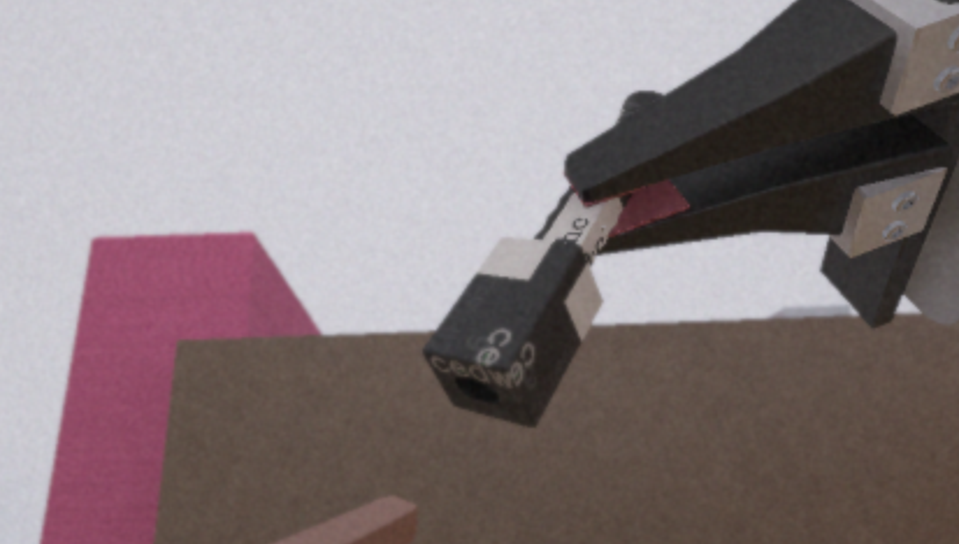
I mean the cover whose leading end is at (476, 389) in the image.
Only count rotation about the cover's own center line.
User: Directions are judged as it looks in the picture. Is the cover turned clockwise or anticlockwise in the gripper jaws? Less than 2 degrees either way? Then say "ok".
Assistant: Anticlockwise
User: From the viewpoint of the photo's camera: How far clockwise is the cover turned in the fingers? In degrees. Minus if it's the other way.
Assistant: -17
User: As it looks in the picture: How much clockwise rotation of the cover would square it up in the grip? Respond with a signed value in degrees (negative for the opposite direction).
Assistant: 17
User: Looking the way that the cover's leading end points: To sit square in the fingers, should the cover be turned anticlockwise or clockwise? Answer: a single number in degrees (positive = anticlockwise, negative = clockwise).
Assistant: 17
